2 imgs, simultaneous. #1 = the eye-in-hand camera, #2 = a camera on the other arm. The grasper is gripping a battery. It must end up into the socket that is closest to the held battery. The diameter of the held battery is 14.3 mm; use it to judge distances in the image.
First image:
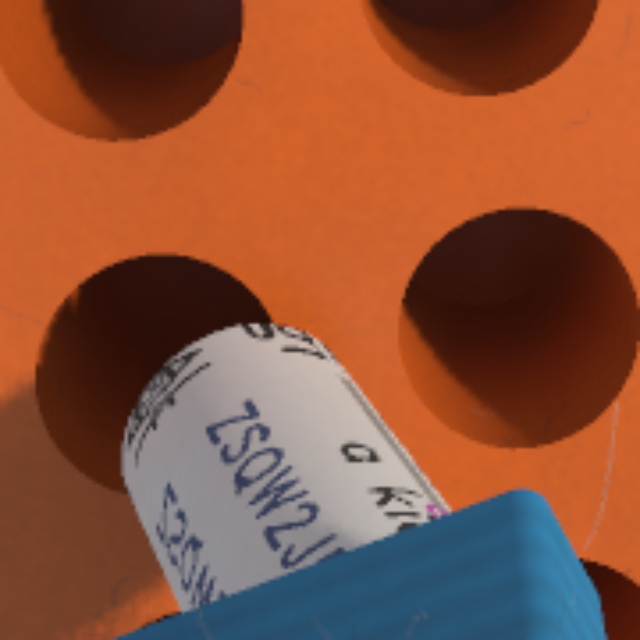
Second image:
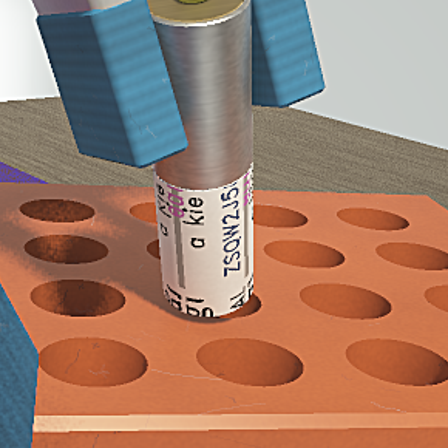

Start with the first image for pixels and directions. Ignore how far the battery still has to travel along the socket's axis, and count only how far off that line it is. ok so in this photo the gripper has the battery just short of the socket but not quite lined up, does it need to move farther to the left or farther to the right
farther to the left
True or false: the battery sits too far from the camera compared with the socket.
True
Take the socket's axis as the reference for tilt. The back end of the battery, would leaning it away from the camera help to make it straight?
No
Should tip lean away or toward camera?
away
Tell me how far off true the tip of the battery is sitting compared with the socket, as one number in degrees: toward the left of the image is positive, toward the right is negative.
22°
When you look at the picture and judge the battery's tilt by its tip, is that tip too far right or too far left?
The tip is too far left.
